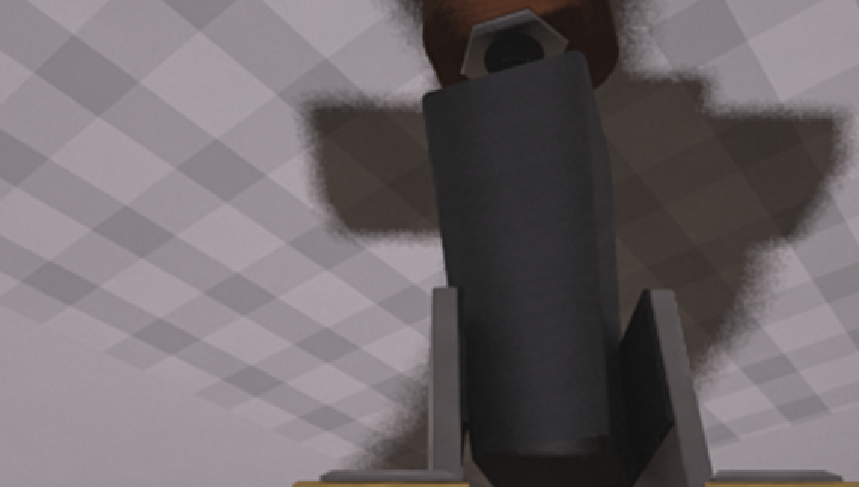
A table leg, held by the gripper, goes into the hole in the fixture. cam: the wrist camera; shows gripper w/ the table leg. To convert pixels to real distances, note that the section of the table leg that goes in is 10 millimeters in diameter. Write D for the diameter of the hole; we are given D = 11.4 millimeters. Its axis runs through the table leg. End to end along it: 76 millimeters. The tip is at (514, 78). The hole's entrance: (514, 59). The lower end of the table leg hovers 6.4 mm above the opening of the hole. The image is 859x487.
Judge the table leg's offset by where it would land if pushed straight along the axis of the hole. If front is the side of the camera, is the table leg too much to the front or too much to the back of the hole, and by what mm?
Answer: Too much to the front, 1 mm.
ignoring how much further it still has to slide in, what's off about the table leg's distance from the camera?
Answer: it's too close
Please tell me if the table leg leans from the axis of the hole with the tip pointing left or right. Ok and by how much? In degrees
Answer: right, 0.1°
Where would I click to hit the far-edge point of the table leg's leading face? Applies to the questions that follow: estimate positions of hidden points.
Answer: (516, 99)
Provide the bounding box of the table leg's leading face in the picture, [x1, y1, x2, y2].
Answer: [488, 56, 540, 99]
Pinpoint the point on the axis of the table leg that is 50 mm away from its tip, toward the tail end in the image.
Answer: (536, 300)
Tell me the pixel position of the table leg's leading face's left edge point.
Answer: (488, 81)
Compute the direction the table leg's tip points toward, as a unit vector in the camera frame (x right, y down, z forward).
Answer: [-0.02, -0.79, 0.61]
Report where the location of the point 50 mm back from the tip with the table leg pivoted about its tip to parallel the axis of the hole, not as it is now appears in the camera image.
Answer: (537, 300)
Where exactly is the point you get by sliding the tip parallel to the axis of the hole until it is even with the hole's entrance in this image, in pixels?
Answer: (512, 56)
